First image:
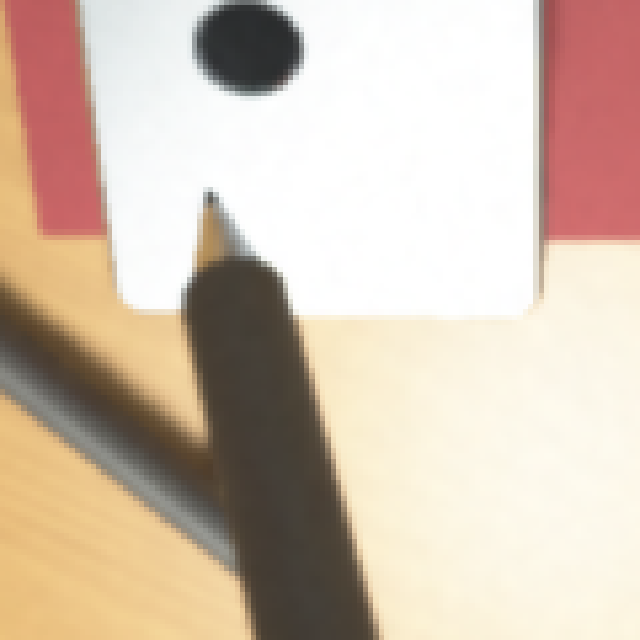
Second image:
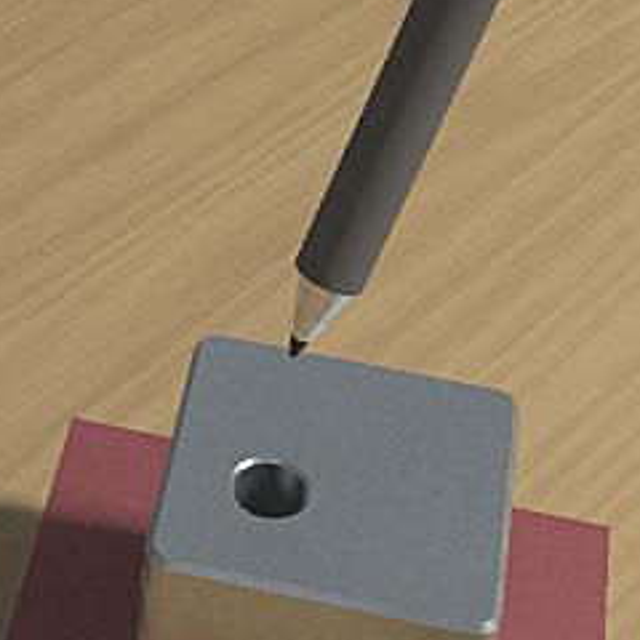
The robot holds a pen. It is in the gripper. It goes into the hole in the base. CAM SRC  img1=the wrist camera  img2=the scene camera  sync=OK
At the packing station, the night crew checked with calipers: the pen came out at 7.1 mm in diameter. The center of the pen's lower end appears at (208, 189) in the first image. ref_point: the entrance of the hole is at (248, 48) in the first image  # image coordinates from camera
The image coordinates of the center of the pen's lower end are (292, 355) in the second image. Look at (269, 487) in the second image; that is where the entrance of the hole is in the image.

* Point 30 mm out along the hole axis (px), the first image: (184, 283)
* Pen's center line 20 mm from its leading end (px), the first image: (263, 420)
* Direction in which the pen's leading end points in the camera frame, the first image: [-0.20, -0.81, 0.56]
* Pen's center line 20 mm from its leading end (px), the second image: (372, 182)
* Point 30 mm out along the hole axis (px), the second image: (305, 272)
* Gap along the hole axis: 19.1 mm
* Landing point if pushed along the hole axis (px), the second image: (270, 488)
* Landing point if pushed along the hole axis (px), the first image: (246, 49)
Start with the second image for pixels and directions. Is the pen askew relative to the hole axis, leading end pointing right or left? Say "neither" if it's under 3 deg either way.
Left
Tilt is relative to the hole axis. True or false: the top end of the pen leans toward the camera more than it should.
False
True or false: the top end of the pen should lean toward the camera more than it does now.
True
